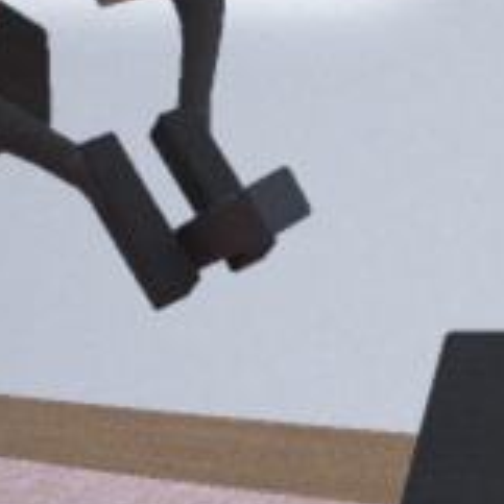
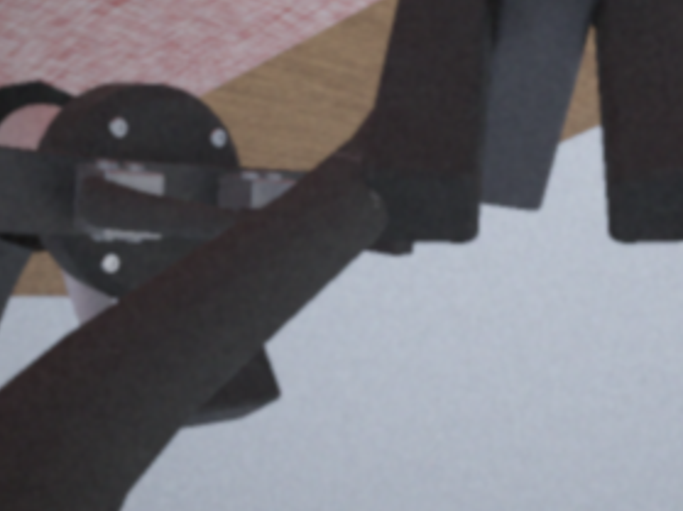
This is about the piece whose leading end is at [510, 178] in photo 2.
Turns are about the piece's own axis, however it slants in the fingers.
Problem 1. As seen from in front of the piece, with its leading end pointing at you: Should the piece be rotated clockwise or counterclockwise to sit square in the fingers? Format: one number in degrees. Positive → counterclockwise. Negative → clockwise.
-6
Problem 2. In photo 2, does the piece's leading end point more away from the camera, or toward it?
Away
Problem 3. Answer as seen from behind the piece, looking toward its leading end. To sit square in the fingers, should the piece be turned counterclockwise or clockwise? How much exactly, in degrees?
Counterclockwise, 6 degrees
